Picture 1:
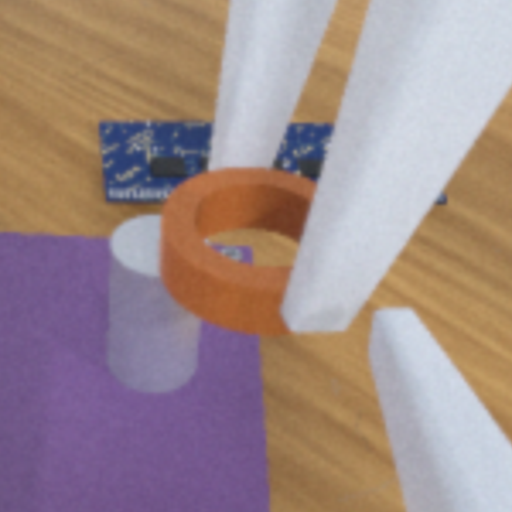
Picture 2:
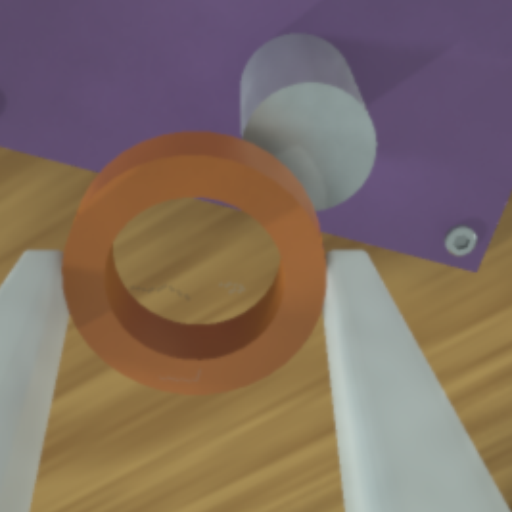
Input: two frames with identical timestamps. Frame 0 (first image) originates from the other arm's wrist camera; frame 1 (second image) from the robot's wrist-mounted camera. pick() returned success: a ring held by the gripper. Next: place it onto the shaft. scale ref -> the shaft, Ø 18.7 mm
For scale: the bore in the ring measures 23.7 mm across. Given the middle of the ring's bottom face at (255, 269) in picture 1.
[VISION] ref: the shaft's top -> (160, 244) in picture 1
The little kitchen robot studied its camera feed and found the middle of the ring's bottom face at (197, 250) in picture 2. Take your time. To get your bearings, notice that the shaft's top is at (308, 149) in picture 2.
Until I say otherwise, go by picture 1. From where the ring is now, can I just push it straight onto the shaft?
Not yet. Shift the ring 17.9 mm left and 9.9 mm farther from the camera. Then guide it straight on.
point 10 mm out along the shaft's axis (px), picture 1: (163, 201)
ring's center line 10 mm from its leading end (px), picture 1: (263, 224)
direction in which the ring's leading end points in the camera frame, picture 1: [-0.06, 0.72, 0.69]
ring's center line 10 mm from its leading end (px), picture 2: (194, 280)
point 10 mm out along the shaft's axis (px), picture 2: (314, 173)
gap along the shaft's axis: 4.6 mm
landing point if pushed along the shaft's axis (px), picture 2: (198, 237)
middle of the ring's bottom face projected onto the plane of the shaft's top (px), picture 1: (252, 288)
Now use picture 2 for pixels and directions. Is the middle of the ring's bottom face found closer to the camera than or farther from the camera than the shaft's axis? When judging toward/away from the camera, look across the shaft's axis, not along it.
farther
